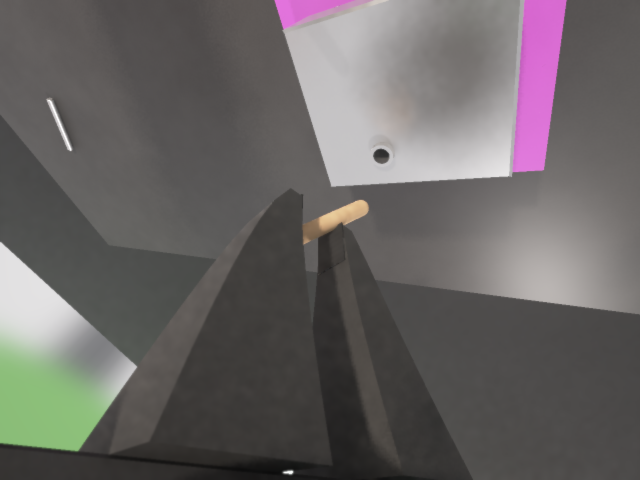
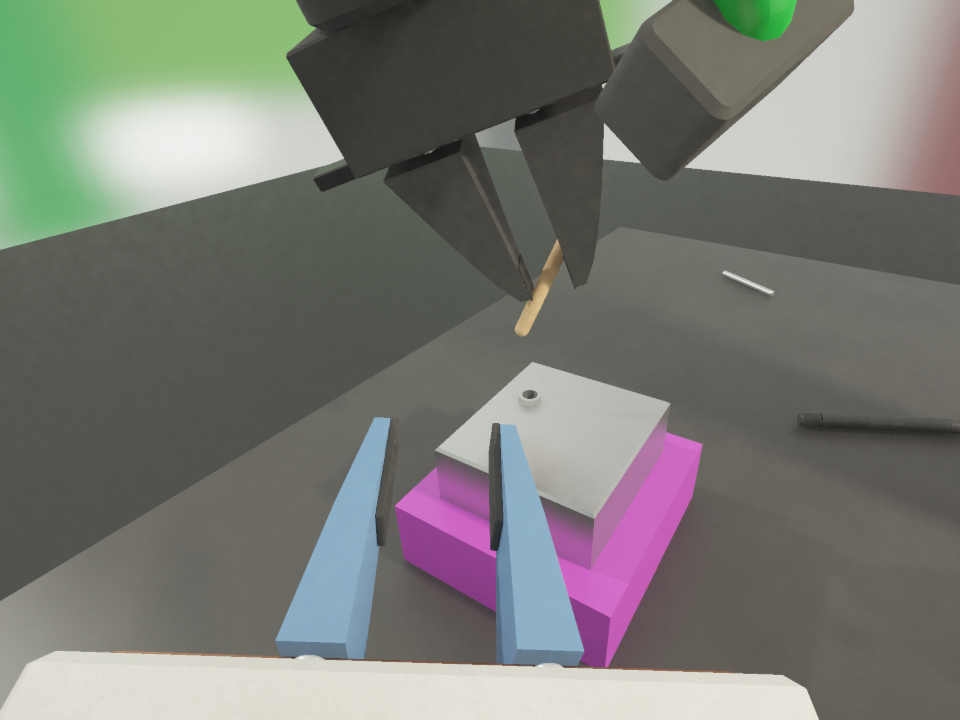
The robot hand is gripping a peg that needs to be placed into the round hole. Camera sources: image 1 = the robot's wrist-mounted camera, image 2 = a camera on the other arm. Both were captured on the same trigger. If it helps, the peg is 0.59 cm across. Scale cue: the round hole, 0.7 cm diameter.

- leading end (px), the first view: (366, 205)
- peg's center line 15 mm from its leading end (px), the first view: (336, 219)

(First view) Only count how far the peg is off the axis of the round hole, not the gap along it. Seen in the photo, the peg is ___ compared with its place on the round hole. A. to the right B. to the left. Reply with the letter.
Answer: A

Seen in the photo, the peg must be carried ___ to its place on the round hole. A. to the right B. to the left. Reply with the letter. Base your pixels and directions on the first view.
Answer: B
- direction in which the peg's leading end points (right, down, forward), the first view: [0.77, -0.37, 0.53]

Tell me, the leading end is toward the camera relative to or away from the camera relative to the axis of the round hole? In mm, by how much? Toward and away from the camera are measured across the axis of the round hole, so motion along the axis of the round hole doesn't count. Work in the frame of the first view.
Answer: 4.1 mm away

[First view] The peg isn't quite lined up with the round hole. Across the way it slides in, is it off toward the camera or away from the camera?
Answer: away
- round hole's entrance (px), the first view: (381, 156)
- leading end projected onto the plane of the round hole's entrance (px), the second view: (520, 391)
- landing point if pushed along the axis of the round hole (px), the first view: (383, 166)
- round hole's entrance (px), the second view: (529, 394)
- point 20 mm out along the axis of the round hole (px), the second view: (529, 355)
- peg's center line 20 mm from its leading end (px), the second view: (540, 291)
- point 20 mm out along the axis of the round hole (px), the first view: (368, 182)
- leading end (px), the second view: (519, 335)

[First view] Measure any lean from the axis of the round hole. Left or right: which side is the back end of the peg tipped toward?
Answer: Left

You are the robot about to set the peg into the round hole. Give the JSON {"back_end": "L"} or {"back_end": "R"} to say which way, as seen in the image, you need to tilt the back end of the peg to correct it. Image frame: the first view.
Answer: {"back_end": "R"}

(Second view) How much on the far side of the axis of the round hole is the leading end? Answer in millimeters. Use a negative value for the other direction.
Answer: +2.4
